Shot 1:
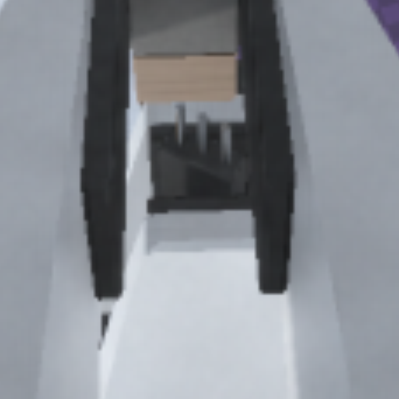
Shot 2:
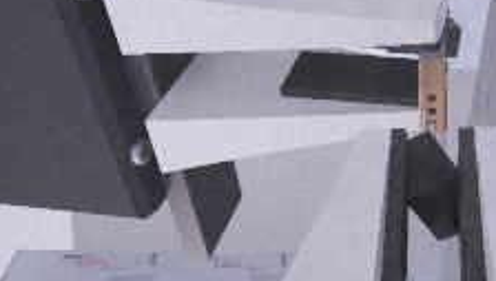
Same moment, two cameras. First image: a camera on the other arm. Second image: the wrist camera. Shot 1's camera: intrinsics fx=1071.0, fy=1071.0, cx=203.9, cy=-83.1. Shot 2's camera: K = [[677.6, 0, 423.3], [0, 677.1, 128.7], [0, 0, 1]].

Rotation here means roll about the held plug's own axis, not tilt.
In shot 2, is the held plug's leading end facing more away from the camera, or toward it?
away

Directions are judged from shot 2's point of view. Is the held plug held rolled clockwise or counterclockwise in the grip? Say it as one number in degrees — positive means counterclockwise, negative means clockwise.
29.9

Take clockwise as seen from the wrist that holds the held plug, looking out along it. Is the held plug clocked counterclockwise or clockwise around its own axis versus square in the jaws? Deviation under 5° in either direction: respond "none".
counterclockwise

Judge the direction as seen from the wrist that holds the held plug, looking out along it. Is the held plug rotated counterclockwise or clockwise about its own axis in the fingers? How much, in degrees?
29.9° counterclockwise
